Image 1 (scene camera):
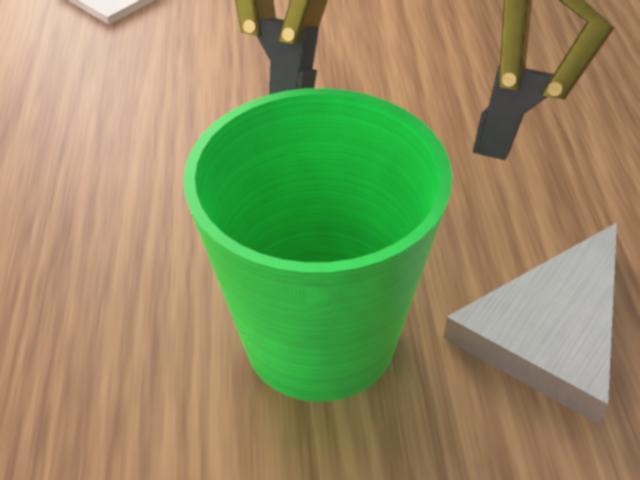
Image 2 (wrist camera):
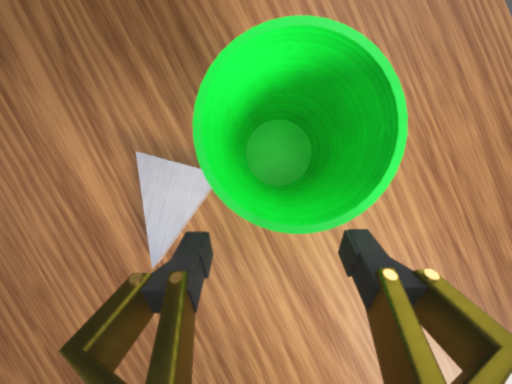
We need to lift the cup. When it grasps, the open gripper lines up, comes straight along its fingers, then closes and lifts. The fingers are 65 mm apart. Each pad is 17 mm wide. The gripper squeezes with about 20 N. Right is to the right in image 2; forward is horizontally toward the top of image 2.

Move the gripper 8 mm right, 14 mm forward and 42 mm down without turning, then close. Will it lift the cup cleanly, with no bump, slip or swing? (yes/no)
no

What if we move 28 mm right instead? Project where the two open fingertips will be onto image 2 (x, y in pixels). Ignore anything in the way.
(266, 243) and (396, 241)

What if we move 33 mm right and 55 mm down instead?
(270, 220) and (356, 219)

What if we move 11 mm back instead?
(211, 264) and (340, 262)

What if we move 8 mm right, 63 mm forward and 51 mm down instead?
(236, 135) and (326, 133)
